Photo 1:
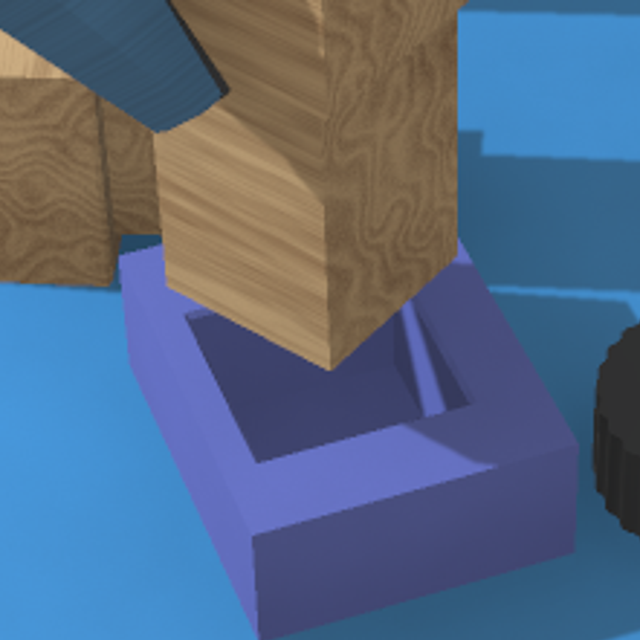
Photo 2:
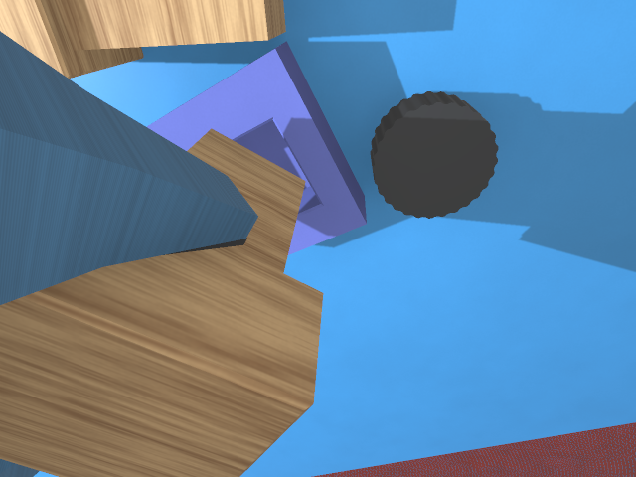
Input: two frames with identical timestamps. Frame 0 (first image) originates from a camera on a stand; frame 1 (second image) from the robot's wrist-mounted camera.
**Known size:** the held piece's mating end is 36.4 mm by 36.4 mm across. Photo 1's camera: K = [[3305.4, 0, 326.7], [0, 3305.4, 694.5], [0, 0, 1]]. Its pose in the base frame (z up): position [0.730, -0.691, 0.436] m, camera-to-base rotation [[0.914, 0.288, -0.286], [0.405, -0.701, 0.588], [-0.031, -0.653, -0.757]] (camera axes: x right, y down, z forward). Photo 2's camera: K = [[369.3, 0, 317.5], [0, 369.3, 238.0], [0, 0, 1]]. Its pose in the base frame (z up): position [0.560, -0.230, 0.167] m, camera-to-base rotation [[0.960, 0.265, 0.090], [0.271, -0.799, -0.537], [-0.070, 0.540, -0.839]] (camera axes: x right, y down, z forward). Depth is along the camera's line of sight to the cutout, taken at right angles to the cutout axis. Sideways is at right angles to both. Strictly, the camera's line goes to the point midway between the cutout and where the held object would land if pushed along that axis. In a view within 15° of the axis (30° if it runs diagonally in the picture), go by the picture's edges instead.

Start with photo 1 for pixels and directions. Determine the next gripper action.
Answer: Roll the held piece 32° clockwise, as seen from its back end. Shift the held piece 2.1 mm right and 3.8 mm towards the camera. Then slide it straight in.
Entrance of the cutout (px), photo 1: (327,357)
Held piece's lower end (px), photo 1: (312,271)
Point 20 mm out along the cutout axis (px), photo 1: (324,273)
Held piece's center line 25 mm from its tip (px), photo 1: (307,160)
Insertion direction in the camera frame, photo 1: [0.03, 0.65, 0.76]
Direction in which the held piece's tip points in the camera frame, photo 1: [0.03, 0.65, 0.76]
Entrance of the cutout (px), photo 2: (257,185)
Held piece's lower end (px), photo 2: (239,195)
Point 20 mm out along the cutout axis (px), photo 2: (245,207)
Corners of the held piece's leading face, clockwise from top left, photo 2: (211,128), (305,181), (262,251), (178,209)
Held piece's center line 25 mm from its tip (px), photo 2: (219,231)
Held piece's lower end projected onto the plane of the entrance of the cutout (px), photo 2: (250,177)
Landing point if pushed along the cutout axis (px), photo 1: (315,343)
